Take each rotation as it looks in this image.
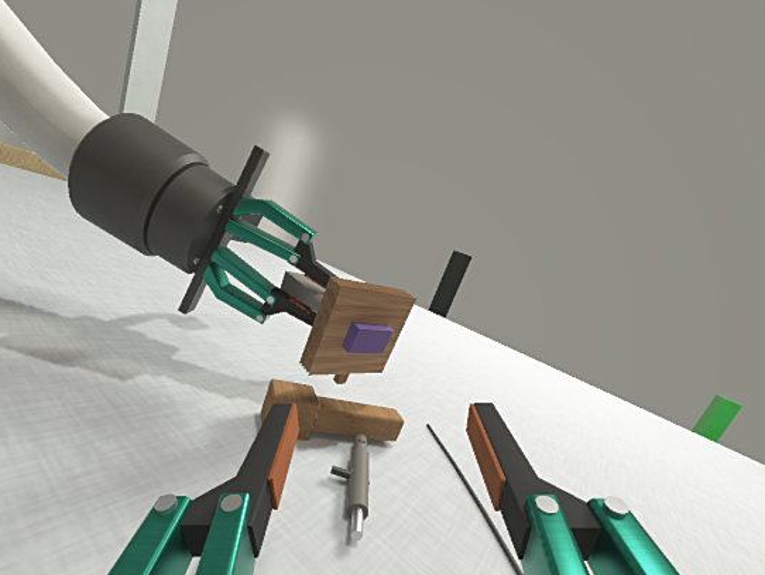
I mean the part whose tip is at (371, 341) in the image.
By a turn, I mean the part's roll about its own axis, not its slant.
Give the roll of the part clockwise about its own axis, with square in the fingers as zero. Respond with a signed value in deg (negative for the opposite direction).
-10
